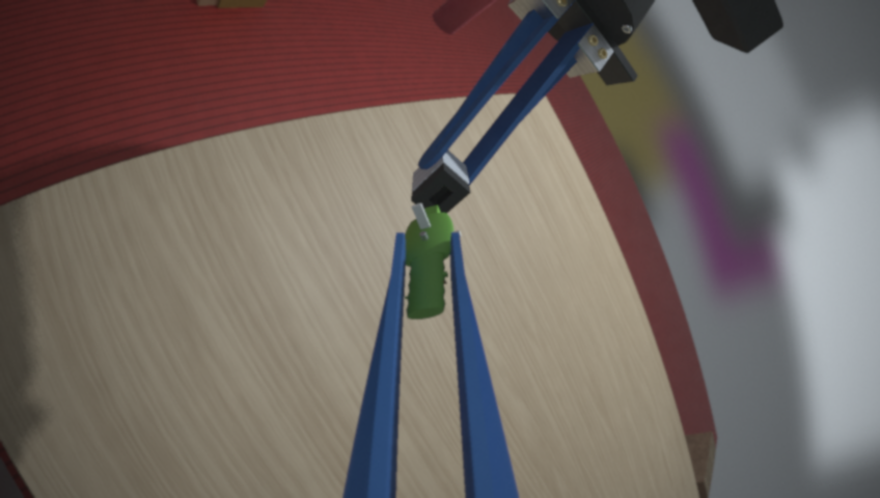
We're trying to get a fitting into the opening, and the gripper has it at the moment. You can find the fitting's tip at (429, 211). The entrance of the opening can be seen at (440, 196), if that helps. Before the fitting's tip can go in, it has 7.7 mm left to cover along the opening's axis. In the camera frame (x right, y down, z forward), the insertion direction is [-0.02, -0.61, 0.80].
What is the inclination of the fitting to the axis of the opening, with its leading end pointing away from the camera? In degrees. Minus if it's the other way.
-3

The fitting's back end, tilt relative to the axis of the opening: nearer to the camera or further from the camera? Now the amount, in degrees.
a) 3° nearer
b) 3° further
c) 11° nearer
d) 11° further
b

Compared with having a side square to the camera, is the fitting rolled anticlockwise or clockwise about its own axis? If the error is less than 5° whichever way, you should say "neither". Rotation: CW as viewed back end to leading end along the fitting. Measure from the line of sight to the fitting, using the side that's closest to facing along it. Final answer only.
Anticlockwise

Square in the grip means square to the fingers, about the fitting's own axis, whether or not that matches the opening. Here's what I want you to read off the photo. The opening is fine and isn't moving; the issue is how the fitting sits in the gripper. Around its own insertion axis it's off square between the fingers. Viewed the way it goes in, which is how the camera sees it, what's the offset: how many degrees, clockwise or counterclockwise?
18 degrees counterclockwise

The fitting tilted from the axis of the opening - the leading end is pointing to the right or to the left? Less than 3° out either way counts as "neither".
neither

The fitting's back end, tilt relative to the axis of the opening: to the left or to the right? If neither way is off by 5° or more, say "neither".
neither

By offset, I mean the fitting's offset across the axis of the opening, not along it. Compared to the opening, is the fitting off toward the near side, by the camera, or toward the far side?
Toward the far side, 1 mm.

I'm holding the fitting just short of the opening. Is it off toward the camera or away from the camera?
It's off away from the camera.

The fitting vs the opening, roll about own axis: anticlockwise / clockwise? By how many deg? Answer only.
28° clockwise

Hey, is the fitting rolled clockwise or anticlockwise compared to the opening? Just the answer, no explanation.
Clockwise

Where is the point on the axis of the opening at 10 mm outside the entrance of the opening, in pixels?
(441, 211)

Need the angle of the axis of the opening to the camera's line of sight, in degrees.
30

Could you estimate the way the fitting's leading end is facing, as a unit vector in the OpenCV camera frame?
[0.00, -0.65, 0.76]

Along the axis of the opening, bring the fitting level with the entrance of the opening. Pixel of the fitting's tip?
(429, 199)

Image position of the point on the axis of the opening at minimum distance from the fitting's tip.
(441, 208)
